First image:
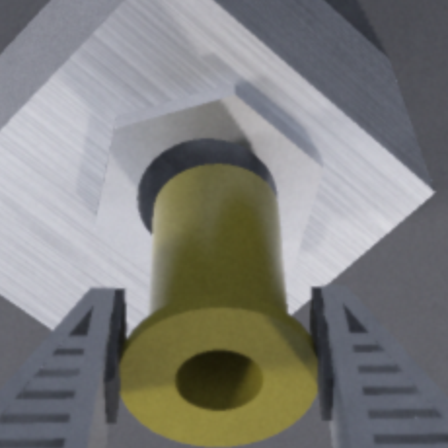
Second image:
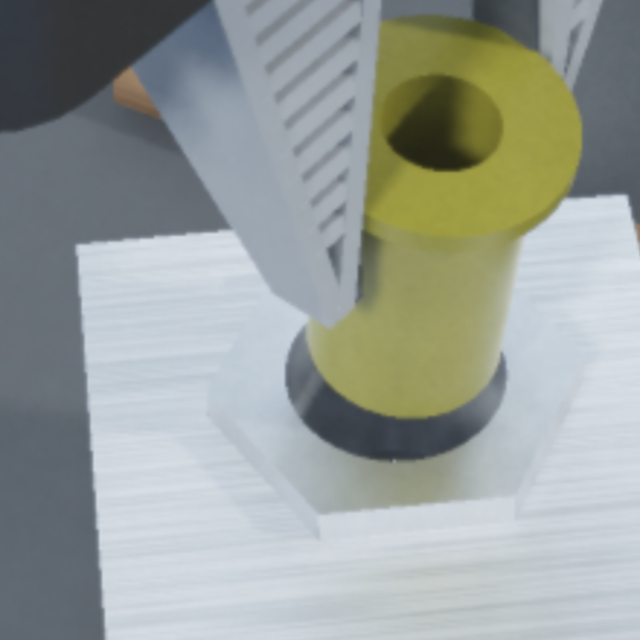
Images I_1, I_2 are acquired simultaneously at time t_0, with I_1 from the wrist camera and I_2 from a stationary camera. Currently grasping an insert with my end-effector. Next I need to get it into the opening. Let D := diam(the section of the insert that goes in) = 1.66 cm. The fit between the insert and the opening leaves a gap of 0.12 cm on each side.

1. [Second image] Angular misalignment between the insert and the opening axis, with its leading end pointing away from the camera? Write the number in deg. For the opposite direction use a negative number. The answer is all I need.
5
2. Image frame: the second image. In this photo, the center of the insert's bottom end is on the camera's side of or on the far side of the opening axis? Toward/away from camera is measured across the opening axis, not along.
far side
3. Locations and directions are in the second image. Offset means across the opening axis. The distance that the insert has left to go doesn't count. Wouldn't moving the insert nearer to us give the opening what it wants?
Yes
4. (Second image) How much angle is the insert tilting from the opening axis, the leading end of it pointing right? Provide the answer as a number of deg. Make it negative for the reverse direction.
-6
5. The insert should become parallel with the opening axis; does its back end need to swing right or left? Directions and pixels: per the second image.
left
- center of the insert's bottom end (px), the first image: (216, 214)
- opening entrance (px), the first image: (207, 200)
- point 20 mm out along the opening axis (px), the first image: (206, 288)
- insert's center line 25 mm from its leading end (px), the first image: (218, 355)
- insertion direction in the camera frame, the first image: [-0.02, -0.45, 0.89]
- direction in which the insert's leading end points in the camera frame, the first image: [-0.02, -0.56, 0.83]
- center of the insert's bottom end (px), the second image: (404, 335)
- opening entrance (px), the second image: (395, 372)
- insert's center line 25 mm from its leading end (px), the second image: (436, 152)
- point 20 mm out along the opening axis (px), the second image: (395, 214)
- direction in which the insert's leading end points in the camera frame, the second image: [-0.08, 0.70, 0.71]
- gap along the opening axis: 3.6 mm
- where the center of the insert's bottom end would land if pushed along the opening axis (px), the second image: (404, 363)
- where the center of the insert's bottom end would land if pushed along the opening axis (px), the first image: (216, 199)
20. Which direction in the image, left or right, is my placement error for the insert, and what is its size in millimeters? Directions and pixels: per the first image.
Right, 1.3 mm
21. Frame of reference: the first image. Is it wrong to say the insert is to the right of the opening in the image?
No
